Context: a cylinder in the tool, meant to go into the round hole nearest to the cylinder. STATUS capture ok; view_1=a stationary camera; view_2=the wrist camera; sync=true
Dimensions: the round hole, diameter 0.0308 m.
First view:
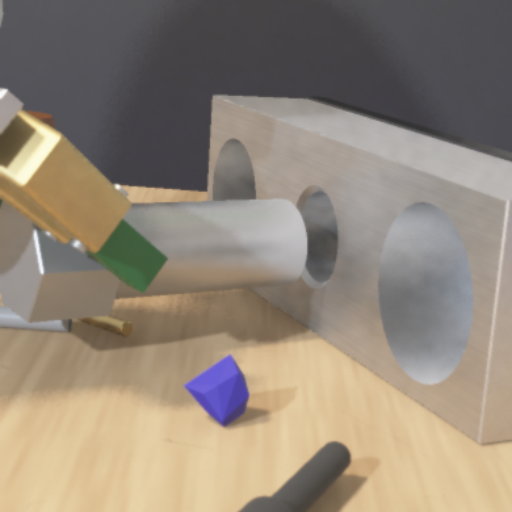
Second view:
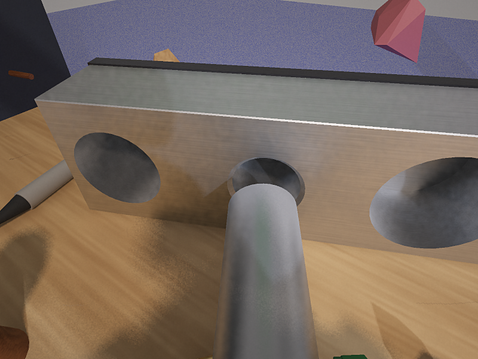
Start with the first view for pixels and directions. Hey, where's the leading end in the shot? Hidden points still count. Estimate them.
(283, 242)
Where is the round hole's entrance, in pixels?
(314, 237)
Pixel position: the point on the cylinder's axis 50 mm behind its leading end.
(144, 249)
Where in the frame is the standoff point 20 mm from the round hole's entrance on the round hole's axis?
(259, 238)
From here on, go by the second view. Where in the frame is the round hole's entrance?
(265, 188)
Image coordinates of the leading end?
(262, 209)
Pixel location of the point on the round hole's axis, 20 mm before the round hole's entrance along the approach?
(259, 222)
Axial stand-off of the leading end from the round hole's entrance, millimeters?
11.3 mm
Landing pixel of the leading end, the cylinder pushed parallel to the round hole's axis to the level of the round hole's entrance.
(265, 191)
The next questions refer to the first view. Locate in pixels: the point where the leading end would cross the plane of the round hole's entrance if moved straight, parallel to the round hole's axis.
(314, 241)
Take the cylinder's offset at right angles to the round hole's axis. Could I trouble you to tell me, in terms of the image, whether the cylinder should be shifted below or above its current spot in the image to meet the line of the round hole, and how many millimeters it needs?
Above, 1.5 mm
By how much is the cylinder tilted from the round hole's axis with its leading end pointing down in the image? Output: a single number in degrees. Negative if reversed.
-1
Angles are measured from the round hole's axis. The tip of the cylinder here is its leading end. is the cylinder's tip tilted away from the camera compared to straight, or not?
yes
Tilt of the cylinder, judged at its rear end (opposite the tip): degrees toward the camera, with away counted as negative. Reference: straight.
8°
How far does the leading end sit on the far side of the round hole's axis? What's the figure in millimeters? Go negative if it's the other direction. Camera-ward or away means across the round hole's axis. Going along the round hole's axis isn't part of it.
0.3
